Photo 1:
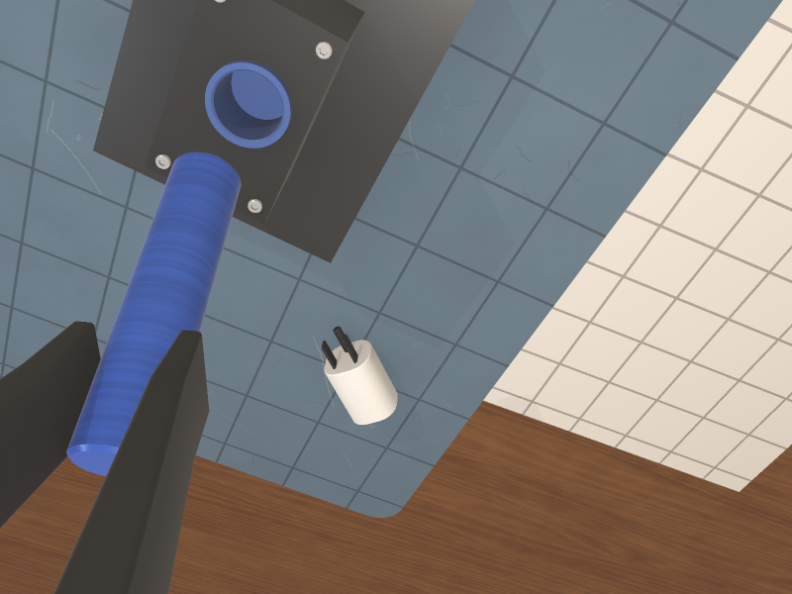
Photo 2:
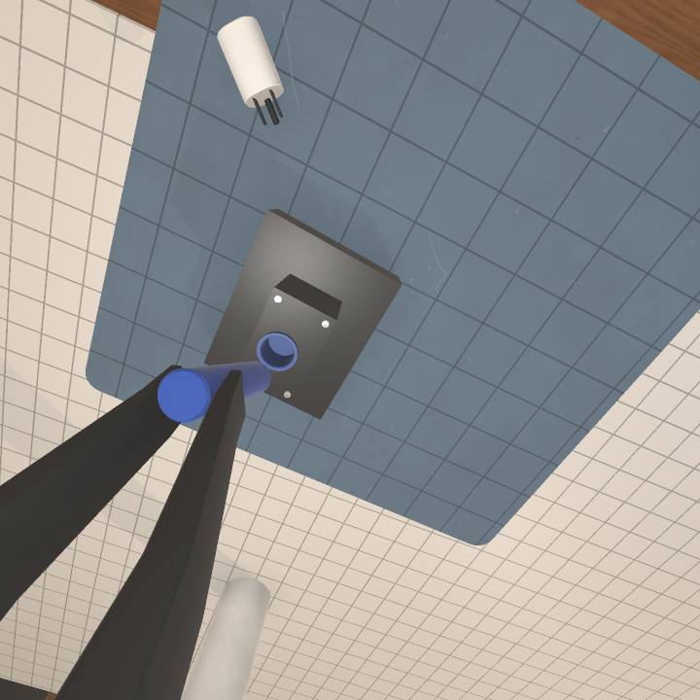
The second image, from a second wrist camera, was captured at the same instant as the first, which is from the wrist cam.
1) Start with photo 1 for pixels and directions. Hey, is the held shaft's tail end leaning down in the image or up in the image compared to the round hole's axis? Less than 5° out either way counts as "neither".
Down
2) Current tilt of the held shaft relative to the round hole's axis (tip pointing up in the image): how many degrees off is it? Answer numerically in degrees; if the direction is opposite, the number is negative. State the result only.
22
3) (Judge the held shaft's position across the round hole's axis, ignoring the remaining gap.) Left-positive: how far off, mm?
-1 mm
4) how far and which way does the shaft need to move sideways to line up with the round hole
1 mm left
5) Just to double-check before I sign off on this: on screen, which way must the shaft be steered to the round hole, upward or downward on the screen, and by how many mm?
Upward, 4 mm
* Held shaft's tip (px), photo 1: [207, 174]
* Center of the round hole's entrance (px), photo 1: [247, 106]
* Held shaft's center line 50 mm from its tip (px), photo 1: [155, 335]
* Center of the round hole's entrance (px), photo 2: [276, 352]
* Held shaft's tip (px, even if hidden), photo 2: [255, 377]
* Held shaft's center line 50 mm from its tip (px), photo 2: [219, 386]
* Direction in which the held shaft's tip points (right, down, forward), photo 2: [0.04, 0.00, 1.00]
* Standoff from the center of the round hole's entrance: 4.6 cm
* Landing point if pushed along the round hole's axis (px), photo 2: [275, 347]
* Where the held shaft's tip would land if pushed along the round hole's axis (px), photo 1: [251, 118]
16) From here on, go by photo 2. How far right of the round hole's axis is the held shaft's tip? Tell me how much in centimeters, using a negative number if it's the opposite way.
-0.1
